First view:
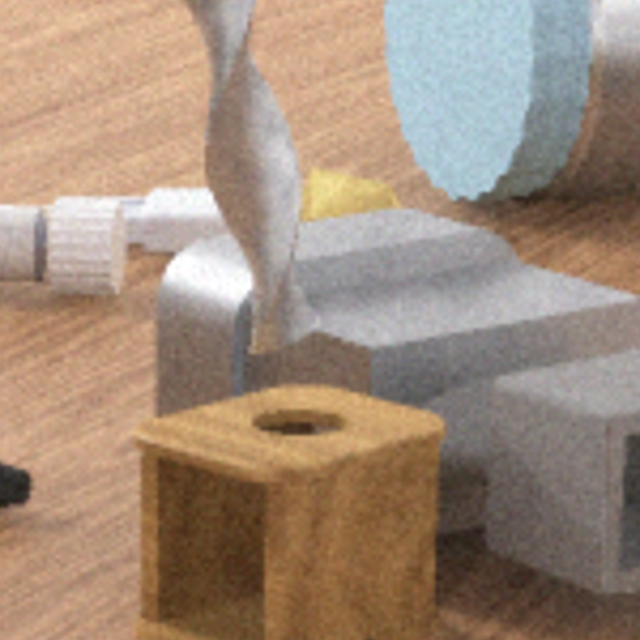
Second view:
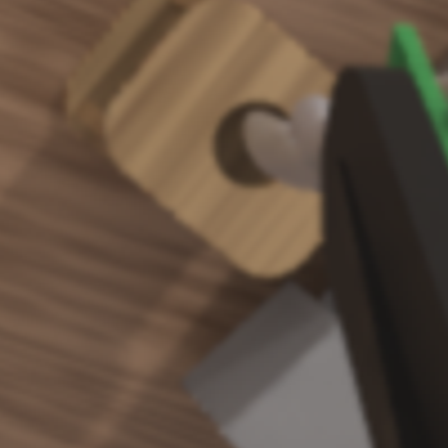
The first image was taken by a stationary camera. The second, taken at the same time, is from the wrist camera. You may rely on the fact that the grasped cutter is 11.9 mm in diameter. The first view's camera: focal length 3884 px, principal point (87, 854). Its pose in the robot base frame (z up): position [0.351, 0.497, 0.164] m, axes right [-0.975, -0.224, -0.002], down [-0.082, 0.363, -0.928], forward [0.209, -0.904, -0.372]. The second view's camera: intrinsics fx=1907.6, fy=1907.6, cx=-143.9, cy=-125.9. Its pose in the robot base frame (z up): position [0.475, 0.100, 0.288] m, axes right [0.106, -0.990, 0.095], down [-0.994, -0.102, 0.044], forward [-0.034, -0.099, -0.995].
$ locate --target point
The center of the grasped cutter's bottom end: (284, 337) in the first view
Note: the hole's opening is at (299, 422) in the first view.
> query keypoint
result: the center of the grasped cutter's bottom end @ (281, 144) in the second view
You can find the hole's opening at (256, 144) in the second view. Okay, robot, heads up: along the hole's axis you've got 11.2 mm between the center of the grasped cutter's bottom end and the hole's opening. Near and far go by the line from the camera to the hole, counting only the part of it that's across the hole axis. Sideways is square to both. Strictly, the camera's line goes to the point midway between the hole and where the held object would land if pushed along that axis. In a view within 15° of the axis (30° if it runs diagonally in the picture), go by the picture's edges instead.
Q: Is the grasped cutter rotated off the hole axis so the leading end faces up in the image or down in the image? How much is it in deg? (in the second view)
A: down, 6 degrees
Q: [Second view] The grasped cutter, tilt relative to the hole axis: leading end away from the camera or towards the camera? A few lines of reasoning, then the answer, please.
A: Leading end at (281, 144)
20 mm back along its center line: (313, 143)
If it were straight, that would be at (332, 174)
The difference has a component of 30.1 px towards the camera
At about 7.76 px/mm, that's 30.1 / 7.76 = 3.9 mm
Its rear end leans asin(3.9 / 20) = 11° that way, so its leading end points away from the camera
Final answer: away
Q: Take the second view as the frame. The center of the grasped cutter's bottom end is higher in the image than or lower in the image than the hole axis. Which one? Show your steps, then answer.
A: Leading end at (281, 144), hole at (256, 144)
Gap along the axis ≈ 11.2 mm
Pushed straight in, it lands at (256, 129)
Its miss has a component of 12.8 px up in the image
Scale that way ≈ 7.11 px/mm
Offset = 12.8 / 7.11 = 1.8 mm
Final answer: higher
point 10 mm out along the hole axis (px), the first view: (300, 347)
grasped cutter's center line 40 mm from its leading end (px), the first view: (226, 37)
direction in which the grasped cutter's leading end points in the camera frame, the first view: [0.20, 0.87, 0.45]
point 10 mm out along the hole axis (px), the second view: (278, 158)
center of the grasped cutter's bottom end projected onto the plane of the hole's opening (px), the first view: (283, 421)
